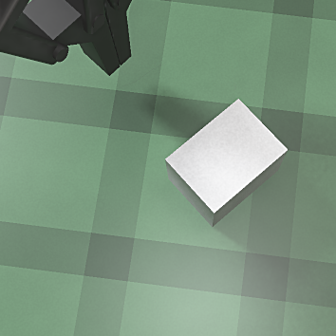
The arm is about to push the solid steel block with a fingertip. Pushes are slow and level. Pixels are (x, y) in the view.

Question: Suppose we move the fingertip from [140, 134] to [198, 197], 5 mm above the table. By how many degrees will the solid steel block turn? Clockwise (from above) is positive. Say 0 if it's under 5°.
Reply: -46
